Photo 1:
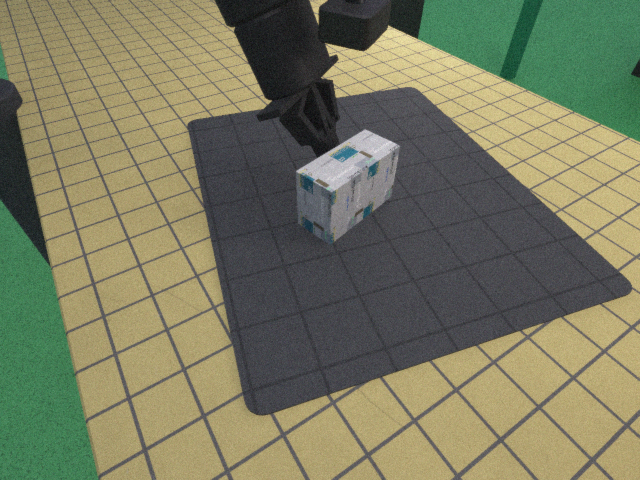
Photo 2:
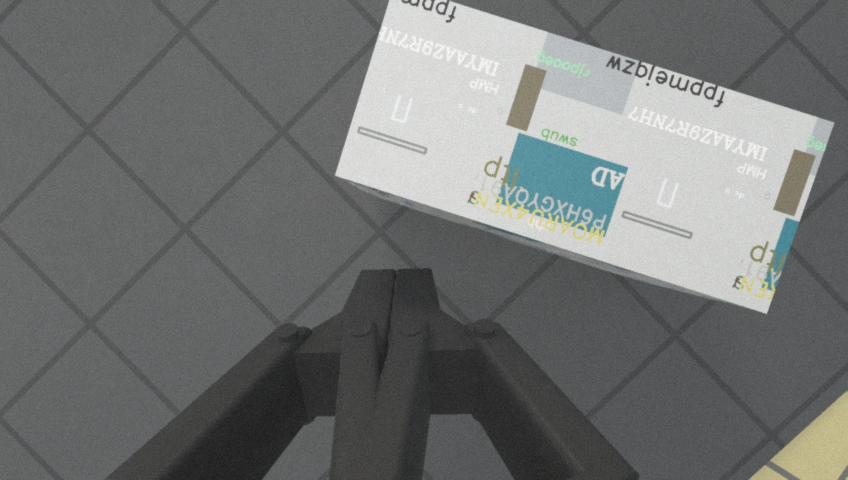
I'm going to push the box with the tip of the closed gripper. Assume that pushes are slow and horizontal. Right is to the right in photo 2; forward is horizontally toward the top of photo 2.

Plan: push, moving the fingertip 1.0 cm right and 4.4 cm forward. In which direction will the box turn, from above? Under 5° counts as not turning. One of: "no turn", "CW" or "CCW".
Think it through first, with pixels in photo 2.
The push goes from (398, 296) to (432, 137).
In photo 2, it goes mostly up.
The center of mass is at (542, 169).
The push's line passes left of the center of mass.
Pushing up, left of the center of mass, turns it clockwise.
Answer: CW
